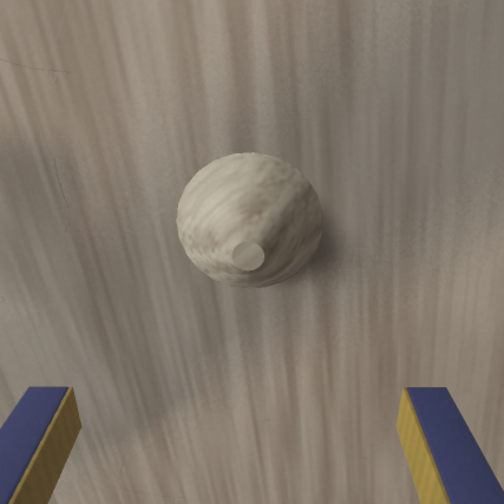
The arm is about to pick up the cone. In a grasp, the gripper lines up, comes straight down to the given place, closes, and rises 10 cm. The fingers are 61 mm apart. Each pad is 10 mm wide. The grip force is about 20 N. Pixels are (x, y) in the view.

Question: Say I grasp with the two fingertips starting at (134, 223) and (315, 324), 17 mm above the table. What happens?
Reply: It slips out as the fingers close.
